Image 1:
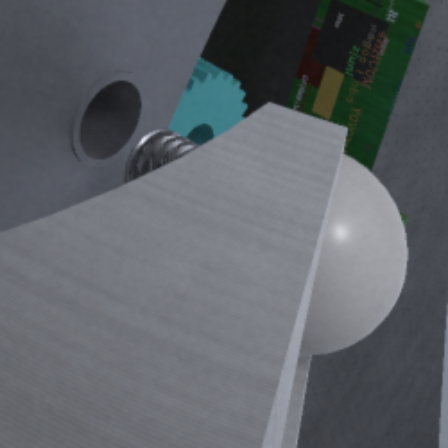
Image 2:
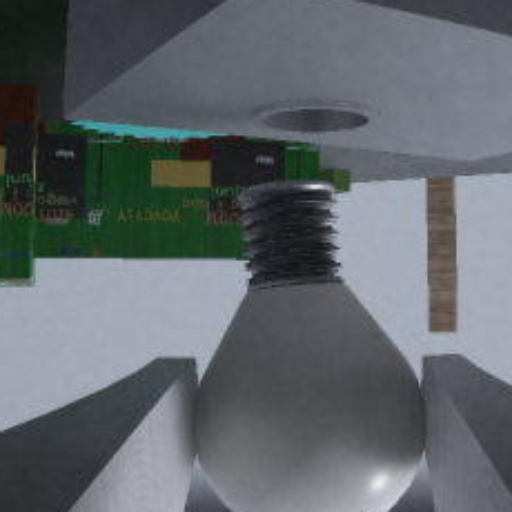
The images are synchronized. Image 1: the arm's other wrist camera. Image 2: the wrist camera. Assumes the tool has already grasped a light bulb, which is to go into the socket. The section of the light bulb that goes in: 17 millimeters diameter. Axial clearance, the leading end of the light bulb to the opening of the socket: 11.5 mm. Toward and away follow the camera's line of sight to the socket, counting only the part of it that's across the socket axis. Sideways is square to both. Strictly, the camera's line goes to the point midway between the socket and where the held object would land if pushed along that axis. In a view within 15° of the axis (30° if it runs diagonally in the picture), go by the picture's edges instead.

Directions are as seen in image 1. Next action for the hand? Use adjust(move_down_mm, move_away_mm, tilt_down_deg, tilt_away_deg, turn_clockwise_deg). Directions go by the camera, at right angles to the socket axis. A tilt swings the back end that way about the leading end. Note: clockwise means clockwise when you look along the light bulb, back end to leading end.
adjust(-2.7, -4.3, 2, 6, 0)
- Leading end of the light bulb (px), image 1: [151, 163]
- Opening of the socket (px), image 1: [111, 120]
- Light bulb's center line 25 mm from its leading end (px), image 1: [240, 216]
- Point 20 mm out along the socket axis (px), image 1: [178, 165]
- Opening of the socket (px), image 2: [315, 121]
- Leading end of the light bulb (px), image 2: [286, 189]
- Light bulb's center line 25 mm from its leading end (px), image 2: [300, 337]
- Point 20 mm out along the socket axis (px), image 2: [316, 238]
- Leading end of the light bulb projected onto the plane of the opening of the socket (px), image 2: [286, 123]
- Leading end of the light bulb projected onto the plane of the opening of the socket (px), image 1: [115, 138]
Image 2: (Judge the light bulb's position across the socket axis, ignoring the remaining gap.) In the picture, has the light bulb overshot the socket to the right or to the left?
It has overshot to the left.
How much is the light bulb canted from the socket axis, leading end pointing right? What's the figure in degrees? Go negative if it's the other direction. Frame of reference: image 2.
-5
